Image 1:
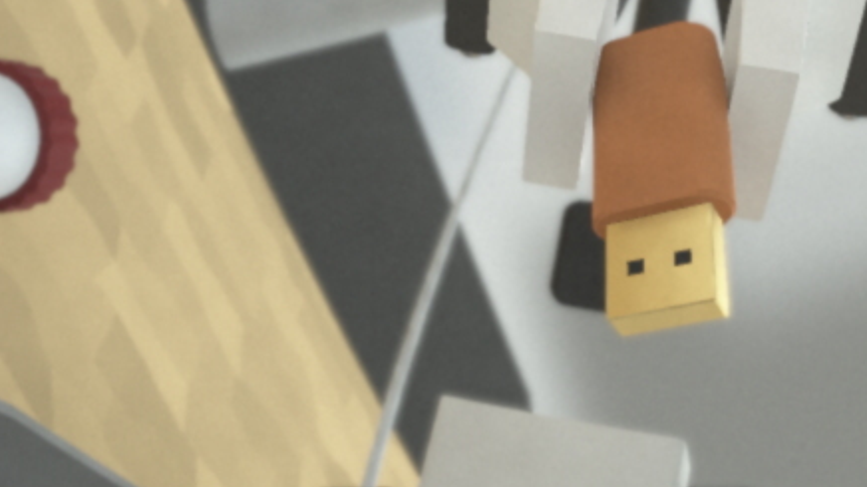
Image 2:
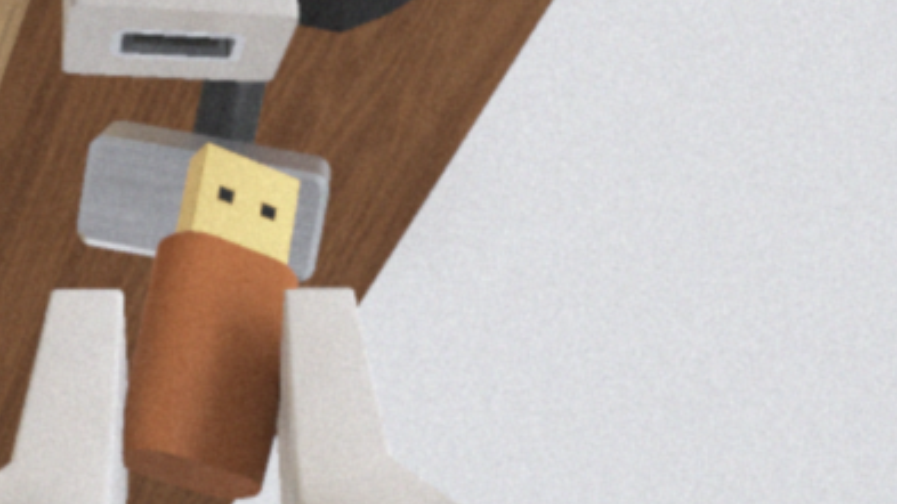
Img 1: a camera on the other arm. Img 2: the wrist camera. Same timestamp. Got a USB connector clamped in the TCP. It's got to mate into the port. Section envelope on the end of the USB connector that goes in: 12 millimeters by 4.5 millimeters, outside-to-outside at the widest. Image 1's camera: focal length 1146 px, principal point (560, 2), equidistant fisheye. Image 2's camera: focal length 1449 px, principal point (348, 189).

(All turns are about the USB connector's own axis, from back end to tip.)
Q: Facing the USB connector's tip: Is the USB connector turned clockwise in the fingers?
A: No
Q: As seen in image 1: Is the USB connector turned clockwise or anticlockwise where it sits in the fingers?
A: Anticlockwise
